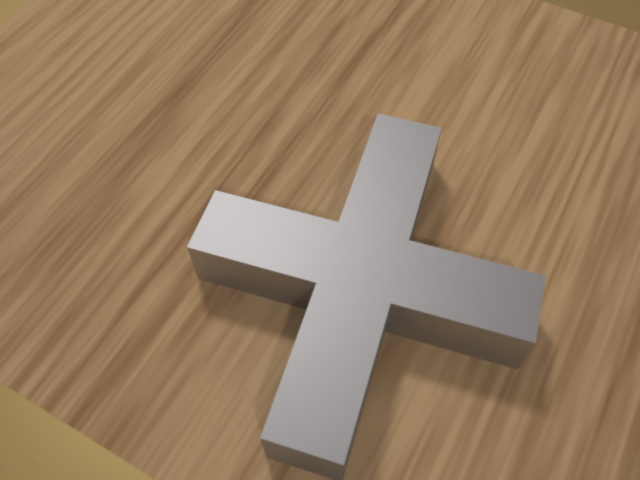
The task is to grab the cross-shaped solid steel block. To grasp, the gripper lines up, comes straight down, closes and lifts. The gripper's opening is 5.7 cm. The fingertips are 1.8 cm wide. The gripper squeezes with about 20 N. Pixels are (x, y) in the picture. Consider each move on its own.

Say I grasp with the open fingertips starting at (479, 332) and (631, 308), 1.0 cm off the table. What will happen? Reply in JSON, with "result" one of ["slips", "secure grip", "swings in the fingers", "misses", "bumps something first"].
{"result": "bumps something first"}

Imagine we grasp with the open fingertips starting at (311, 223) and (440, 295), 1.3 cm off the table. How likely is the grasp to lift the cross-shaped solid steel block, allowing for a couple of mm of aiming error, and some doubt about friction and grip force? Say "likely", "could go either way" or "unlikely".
unlikely
